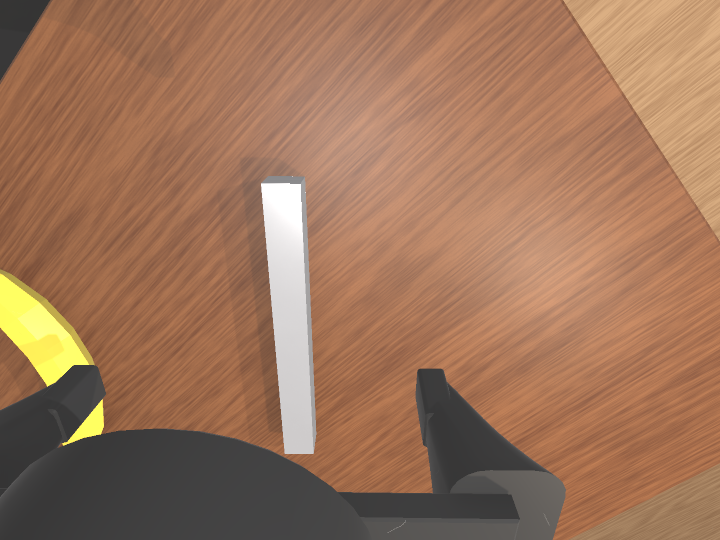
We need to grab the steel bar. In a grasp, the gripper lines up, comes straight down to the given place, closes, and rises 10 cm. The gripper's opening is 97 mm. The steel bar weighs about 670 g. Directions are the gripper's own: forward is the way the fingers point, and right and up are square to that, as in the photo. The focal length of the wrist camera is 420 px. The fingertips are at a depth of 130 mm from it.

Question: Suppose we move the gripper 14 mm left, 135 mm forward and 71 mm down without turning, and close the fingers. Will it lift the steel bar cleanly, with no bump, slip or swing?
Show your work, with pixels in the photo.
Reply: Open fingertips: [222, 334] and [366, 335]
Their height above the table: 9 mm
Way in: clear.
The fingers overlap it by 10 mm from their tips.
Width at the pads: 21 mm
Once gripped, the pads press on it head-on.
Weight: about 670 g
Center of mass: [293, 331], 3 mm horizontally from the middle of where it's gripped
The pads can hold that.
Answer: Yes

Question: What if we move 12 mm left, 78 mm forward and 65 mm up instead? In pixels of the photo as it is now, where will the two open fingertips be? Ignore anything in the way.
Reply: [141, 132] and [374, 133]

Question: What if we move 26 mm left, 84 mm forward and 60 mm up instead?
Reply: [120, 142] and [343, 143]

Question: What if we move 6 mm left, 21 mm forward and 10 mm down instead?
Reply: [126, 364] and [392, 366]

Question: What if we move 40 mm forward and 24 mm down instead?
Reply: [171, 362] and [402, 365]

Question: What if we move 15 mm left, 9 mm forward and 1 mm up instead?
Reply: [73, 359] and [368, 362]
